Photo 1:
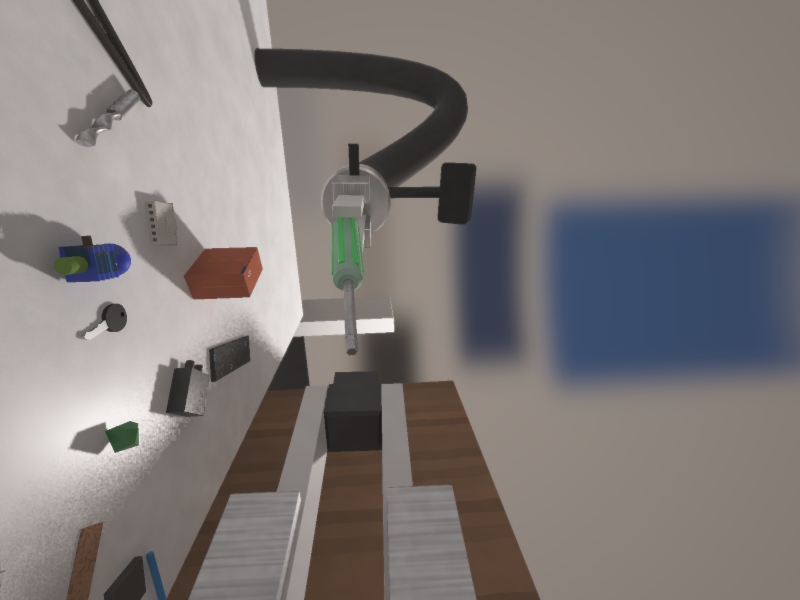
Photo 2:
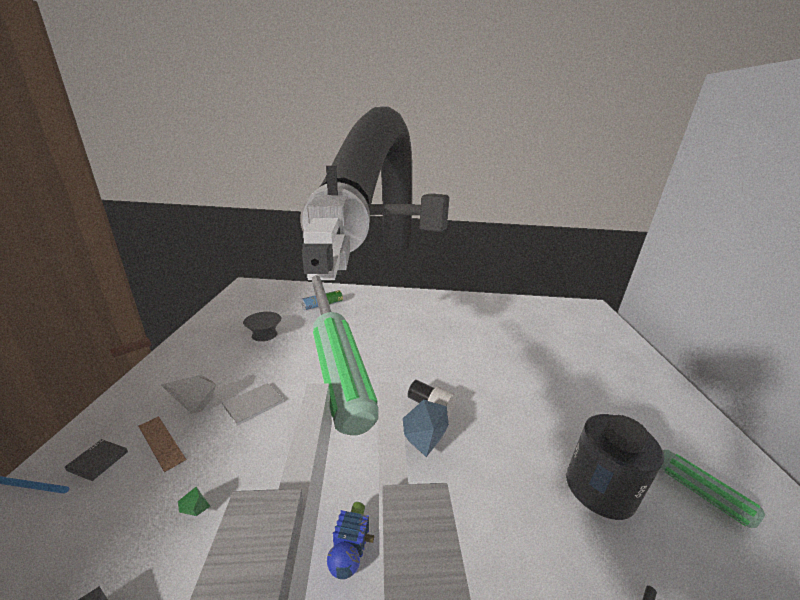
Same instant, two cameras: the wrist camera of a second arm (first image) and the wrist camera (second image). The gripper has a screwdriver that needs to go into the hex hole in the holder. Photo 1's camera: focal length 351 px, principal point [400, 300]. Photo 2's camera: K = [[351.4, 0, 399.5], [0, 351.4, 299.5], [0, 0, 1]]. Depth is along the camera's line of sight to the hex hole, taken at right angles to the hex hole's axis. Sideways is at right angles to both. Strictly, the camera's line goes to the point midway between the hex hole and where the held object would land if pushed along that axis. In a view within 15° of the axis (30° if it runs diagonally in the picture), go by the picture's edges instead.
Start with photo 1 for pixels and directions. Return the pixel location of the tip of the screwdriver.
[351, 352]
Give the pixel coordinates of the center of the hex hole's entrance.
[357, 387]
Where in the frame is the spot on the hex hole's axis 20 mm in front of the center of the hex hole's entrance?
[359, 363]
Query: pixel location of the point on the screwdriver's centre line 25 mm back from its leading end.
[350, 319]
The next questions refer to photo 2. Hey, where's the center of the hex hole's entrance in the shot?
[315, 262]
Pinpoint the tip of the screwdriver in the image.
[315, 278]
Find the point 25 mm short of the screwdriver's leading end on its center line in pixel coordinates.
[320, 295]
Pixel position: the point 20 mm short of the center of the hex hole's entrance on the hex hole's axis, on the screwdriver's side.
[310, 271]
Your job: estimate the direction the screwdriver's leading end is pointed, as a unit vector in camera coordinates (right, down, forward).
[-0.33, -0.49, 0.81]
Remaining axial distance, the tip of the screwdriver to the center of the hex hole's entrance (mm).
25 mm
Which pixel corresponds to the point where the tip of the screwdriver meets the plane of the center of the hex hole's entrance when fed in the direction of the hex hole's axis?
[320, 267]
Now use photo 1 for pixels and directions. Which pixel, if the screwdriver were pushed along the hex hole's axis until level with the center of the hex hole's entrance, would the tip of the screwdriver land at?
[348, 381]
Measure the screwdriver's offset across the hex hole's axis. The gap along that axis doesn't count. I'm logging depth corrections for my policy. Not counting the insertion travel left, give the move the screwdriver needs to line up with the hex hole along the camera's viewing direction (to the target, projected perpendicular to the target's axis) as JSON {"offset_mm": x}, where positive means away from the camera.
{"offset_mm": 4}
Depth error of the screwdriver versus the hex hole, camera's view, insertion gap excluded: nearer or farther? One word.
nearer
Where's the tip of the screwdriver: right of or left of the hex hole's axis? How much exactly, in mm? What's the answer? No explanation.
left, 4 mm
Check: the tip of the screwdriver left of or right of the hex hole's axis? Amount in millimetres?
left, 4 mm
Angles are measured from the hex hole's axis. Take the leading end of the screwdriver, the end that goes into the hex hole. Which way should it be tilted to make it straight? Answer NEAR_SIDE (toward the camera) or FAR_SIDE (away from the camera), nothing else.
NEAR_SIDE
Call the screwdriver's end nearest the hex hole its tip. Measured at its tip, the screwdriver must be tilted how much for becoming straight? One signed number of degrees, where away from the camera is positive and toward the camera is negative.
-15.1°
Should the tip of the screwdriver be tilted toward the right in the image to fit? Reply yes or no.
no
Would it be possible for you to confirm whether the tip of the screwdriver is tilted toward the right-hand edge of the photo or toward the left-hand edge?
It is tilted toward the right-hand edge.
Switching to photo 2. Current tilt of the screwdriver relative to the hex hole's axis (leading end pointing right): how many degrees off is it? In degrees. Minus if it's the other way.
-16.4
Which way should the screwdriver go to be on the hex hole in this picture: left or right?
left
